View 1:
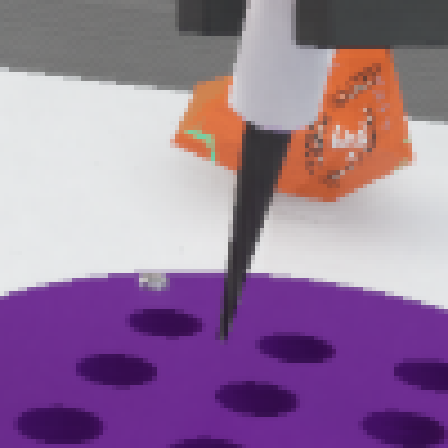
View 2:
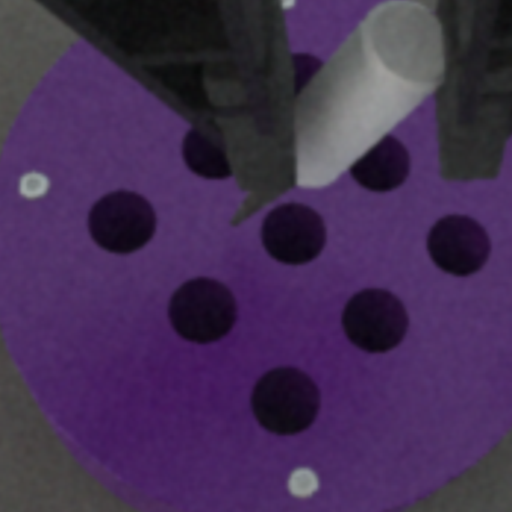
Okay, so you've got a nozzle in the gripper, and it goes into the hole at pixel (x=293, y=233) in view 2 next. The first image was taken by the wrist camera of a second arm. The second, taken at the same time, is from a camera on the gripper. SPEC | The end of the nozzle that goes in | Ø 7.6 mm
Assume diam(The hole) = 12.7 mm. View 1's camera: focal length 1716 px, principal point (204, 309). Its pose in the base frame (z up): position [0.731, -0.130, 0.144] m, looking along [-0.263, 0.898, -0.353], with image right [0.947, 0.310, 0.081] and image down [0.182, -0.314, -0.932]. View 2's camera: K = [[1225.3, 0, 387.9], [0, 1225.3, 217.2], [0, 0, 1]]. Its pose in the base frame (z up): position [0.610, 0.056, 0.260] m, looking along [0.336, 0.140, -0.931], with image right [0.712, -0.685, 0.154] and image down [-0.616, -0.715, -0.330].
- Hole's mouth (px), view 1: (256, 398)
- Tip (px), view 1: (221, 339)
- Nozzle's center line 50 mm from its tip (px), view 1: (287, 45)
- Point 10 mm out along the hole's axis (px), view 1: (263, 336)
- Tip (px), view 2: (233, 222)
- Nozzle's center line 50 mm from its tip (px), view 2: (328, 126)
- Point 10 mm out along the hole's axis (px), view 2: (298, 216)
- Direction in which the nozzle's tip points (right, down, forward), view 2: [-0.39, 0.29, 0.87]
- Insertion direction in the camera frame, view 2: [-0.15, 0.33, 0.93]
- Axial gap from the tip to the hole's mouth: 5.2 mm
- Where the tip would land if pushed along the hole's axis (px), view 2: (232, 231)
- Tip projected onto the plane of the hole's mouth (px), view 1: (219, 370)
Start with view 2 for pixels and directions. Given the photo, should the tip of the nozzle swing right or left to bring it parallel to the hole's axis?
Right
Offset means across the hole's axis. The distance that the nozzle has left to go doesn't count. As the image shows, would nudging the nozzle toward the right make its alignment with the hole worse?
No
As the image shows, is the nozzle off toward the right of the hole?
No
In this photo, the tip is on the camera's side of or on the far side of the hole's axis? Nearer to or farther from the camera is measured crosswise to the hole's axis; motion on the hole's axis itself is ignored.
Camera's side
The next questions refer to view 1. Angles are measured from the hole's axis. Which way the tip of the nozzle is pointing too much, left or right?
It points too much to the left.
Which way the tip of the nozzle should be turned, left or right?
It should be turned to the right.
